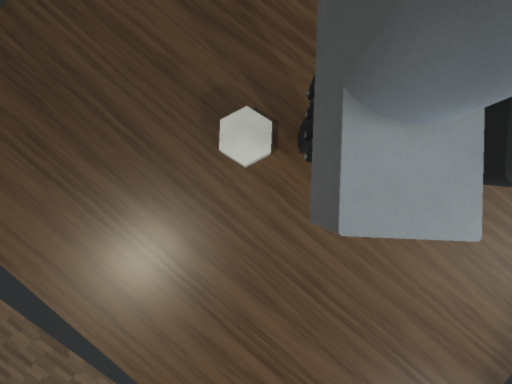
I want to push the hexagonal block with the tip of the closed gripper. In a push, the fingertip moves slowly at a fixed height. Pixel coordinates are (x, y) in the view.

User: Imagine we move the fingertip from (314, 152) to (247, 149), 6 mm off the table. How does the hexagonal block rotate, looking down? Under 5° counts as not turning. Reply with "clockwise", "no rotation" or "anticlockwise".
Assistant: clockwise
